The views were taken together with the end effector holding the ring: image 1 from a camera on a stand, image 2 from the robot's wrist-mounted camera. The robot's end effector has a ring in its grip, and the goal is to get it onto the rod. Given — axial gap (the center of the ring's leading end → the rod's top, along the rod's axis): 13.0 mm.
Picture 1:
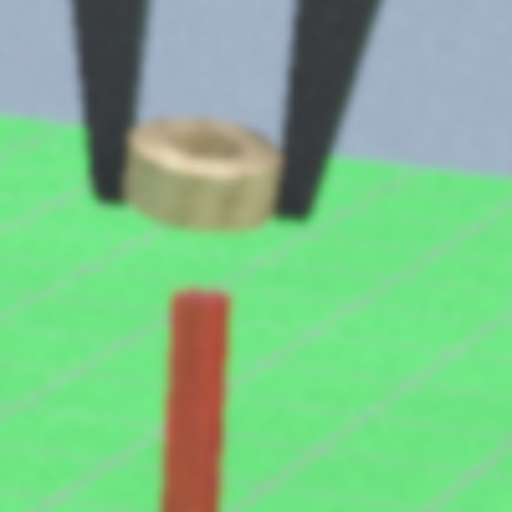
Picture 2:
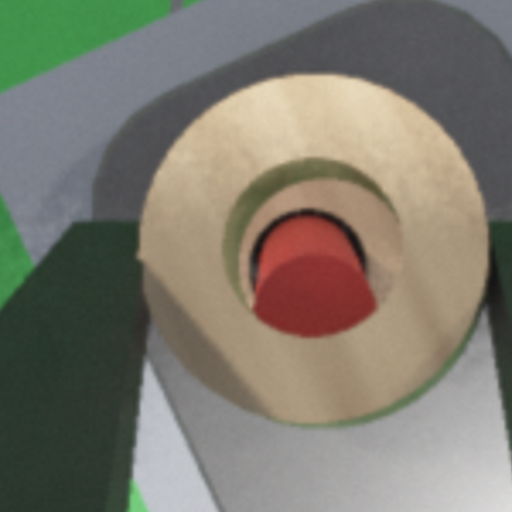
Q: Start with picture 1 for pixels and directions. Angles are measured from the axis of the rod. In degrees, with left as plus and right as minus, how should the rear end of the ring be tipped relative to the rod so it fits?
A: +4°
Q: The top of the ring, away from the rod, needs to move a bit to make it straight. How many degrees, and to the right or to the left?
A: 4° to the left
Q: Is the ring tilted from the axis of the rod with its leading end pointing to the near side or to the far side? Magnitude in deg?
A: far side, 11°
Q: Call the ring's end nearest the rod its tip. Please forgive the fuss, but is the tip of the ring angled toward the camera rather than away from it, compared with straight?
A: No
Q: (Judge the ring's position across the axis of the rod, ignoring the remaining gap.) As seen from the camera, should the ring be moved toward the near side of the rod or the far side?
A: far
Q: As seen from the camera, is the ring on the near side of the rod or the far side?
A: near
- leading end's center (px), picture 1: (198, 204)
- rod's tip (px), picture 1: (201, 295)
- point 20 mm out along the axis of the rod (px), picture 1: (209, 146)
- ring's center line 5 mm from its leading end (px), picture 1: (203, 169)
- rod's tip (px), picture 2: (315, 316)
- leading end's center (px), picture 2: (323, 263)
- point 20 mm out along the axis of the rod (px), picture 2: (319, 346)
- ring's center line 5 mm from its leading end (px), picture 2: (317, 253)
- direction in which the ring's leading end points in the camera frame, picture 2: [0.09, 0.13, 0.99]
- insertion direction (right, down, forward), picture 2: [0.00, -0.05, 1.00]
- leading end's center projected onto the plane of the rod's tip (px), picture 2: (320, 251)
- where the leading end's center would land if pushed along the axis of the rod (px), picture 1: (193, 301)
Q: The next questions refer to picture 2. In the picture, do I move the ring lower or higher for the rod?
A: Move it lower in the picture.
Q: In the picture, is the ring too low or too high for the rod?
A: It's too high in the picture.
